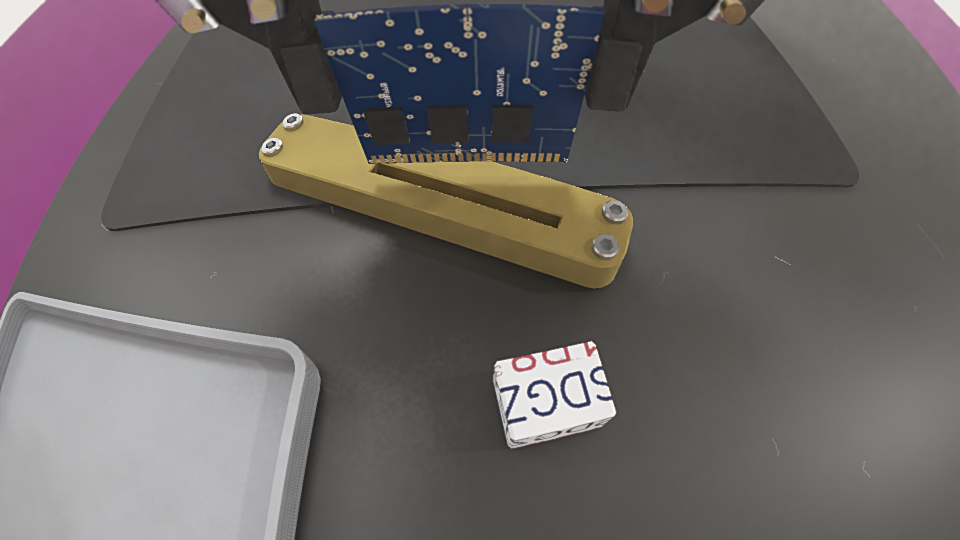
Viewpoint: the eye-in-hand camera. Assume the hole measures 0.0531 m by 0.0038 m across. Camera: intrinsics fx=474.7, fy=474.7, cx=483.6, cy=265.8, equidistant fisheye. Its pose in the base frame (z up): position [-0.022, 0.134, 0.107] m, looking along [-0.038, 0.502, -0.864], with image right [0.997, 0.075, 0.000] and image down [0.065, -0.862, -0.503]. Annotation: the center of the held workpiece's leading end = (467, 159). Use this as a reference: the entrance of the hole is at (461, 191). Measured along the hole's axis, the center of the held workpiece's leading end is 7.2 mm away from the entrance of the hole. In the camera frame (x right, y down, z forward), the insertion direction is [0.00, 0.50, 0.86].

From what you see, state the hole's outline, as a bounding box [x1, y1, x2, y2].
[370, 161, 561, 227]
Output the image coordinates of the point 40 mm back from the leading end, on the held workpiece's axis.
(459, 42)
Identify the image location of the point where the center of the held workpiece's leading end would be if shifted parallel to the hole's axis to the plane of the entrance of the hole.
(467, 177)
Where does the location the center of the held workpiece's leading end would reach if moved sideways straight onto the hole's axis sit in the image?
(460, 173)
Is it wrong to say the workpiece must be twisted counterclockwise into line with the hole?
Yes
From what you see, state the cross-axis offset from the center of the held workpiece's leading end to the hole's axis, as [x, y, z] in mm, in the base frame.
[-1.2, -4.8, 0.0]
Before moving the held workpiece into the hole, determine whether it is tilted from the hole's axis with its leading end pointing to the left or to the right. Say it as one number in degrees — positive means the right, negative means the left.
1
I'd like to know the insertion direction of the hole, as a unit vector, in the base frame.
[0.00, 0.00, -1.00]
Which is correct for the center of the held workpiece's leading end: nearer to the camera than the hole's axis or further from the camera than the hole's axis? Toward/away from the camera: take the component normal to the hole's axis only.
Further
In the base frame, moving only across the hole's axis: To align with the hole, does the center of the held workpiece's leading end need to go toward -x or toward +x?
-x
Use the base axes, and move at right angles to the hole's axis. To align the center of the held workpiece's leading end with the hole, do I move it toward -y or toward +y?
-y
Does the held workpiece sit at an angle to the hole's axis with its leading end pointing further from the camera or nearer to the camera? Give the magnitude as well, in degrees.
Further, 9°
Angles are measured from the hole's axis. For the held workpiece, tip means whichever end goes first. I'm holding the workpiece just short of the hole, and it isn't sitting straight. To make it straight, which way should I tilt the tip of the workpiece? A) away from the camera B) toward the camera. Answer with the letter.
B
